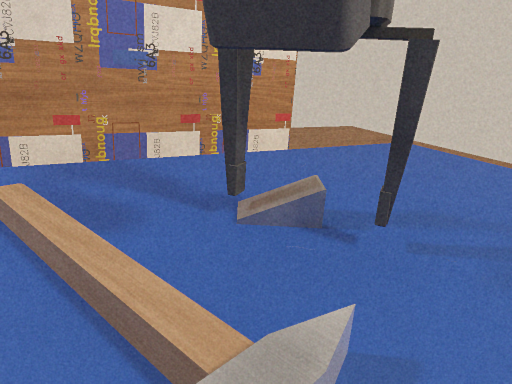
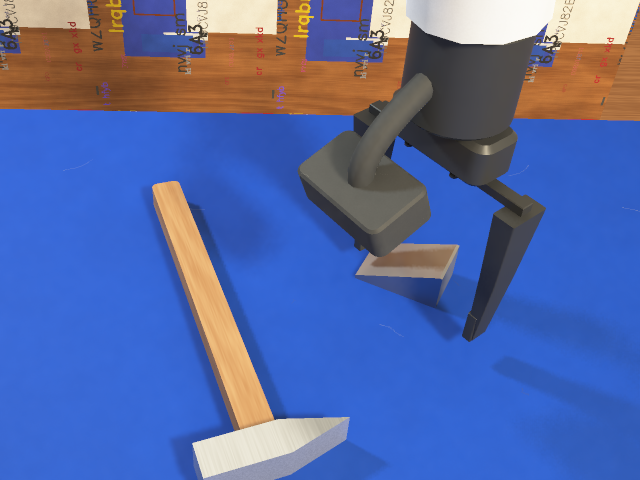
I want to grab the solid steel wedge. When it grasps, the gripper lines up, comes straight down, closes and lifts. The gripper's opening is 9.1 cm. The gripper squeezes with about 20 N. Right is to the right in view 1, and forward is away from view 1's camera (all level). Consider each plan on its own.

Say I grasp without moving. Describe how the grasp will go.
It slips out of the fingers as they lift.

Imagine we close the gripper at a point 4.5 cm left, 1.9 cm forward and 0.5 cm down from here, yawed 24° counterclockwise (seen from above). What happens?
A finger hits the solid steel wedge on the way in.

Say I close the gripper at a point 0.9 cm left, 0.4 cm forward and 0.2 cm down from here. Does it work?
No

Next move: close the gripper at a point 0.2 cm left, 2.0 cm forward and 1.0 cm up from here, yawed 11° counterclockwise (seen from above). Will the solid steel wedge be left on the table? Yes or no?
Yes

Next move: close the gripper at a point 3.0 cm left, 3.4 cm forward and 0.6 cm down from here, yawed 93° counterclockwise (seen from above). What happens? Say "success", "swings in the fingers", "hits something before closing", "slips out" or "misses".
slips out

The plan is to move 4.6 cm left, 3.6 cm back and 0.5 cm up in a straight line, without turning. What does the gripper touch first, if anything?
Nothing
